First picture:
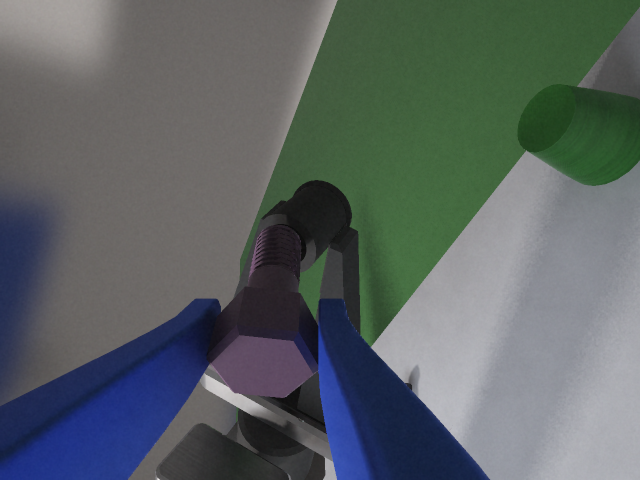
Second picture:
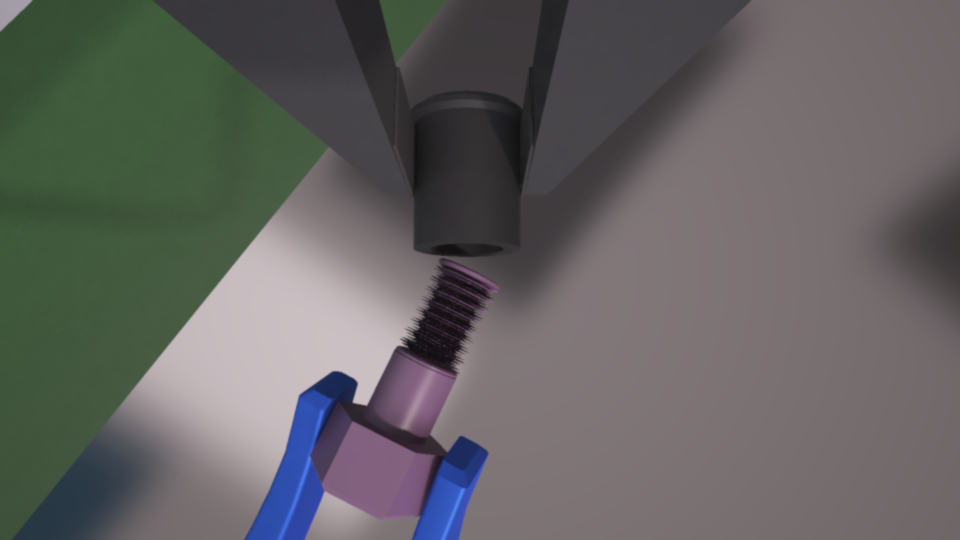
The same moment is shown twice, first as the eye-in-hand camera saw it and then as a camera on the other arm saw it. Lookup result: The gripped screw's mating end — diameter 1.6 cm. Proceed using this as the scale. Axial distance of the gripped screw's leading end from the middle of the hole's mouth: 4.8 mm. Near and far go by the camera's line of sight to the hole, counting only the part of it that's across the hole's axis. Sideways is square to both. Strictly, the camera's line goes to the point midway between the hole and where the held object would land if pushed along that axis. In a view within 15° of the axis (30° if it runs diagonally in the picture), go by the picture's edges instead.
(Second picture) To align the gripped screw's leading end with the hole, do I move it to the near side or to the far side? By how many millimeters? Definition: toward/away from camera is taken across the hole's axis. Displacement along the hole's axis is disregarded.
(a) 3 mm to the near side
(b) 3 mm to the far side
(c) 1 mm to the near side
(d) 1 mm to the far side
a

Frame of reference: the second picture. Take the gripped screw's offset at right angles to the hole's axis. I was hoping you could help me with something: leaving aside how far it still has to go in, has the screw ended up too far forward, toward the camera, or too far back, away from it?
back

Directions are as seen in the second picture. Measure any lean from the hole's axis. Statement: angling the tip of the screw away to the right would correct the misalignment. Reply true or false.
false

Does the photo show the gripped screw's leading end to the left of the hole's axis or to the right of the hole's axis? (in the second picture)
Right

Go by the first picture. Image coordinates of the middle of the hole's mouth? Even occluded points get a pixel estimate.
(286, 244)

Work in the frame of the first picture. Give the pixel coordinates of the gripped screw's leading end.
(279, 242)

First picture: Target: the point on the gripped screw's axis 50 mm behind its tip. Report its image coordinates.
(264, 355)

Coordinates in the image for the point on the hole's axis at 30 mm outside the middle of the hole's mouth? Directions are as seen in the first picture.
(238, 289)

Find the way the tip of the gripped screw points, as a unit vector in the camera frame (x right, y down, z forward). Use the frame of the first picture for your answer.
[0.00, -0.56, 0.83]

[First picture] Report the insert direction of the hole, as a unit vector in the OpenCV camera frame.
[0.43, -0.44, 0.79]

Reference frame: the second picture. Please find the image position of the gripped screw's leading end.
(470, 272)

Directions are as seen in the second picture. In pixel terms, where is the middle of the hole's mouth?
(467, 249)

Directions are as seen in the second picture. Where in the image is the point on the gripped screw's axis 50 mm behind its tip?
(371, 474)

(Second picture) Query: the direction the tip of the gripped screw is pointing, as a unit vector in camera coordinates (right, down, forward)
[0.43, -0.90, 0.10]

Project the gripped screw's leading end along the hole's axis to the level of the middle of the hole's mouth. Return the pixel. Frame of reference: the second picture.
(470, 251)

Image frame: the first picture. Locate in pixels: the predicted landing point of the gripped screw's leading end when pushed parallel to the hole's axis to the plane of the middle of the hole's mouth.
(285, 236)
